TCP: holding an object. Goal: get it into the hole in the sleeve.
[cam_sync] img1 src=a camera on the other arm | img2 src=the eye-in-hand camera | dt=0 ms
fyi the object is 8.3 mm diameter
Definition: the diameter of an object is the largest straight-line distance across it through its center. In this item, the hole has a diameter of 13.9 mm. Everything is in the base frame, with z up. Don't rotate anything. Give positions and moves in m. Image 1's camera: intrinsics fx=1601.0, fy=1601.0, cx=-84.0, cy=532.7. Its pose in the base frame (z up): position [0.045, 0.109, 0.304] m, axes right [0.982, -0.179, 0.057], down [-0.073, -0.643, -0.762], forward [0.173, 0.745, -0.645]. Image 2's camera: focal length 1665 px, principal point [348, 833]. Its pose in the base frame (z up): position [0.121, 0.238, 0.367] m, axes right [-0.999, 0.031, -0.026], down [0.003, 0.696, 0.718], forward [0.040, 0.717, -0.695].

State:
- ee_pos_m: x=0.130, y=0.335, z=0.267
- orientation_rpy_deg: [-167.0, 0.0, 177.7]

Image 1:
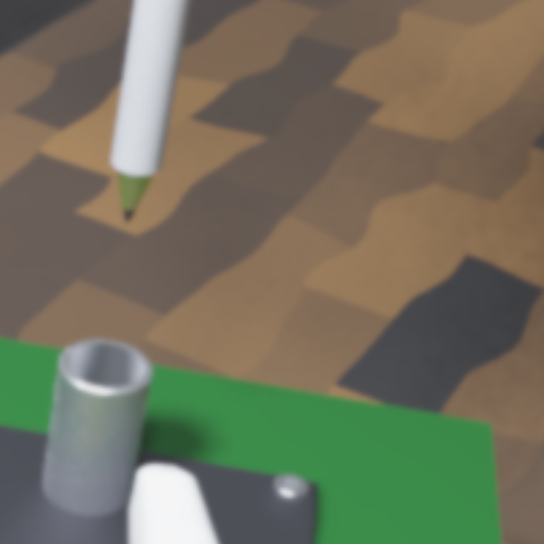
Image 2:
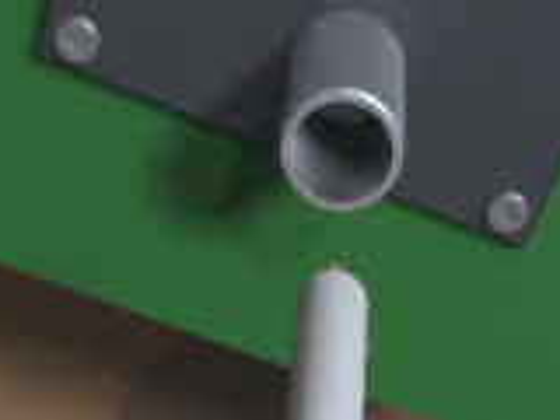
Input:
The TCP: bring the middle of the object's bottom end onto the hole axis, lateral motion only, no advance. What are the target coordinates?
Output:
x=0.130, y=0.334, z=0.267

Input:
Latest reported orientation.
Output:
[-167.0, 0.0, 177.7]

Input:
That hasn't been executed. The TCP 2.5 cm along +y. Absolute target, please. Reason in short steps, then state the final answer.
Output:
Now at x=0.130, y=0.335, z=0.267
Move by x=0.000, y=0.025, z=0.000
x: 0.130 + 0.000 = 0.130
y: 0.335 + 0.025 = 0.360
z: 0.267 + 0.000 = 0.267
=> x=0.130, y=0.360, z=0.267
